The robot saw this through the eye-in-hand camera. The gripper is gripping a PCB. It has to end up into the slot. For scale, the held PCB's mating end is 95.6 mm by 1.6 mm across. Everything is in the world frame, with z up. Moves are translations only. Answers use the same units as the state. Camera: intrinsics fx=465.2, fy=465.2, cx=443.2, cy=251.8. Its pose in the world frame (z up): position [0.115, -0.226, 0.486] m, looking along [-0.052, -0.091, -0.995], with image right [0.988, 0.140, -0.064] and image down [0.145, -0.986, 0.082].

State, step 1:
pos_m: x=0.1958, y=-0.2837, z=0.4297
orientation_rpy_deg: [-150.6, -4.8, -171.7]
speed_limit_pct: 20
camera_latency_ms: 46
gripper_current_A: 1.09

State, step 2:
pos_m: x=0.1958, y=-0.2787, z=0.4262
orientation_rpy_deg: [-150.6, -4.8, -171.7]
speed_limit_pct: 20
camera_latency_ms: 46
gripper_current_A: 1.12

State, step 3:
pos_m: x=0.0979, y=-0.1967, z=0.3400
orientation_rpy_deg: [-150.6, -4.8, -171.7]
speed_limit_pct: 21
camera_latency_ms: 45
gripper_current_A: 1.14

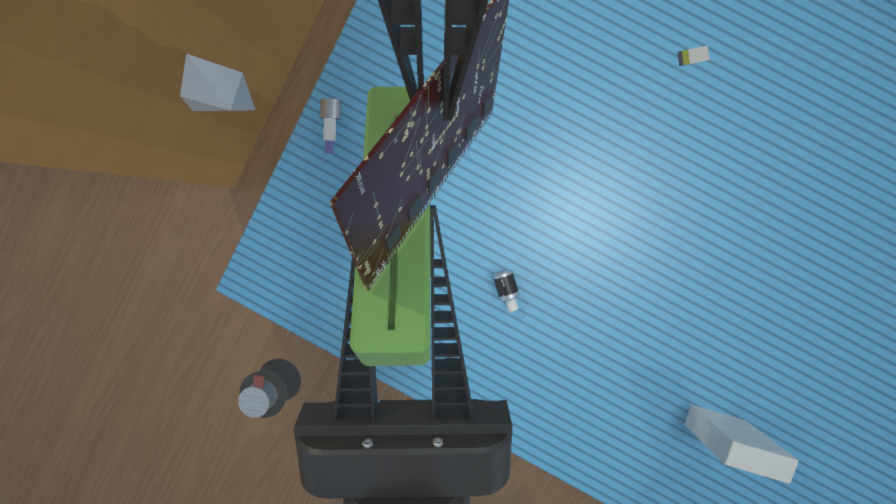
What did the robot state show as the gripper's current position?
x=0.0979, y=-0.1967, z=0.3400

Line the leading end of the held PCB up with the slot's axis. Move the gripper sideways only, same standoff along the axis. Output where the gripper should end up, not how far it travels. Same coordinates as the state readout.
x=0.0835, y=-0.2046, z=0.3445

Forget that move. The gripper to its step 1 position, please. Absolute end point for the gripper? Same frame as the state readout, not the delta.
x=0.1958, y=-0.2837, z=0.4297

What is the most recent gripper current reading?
1.14 A
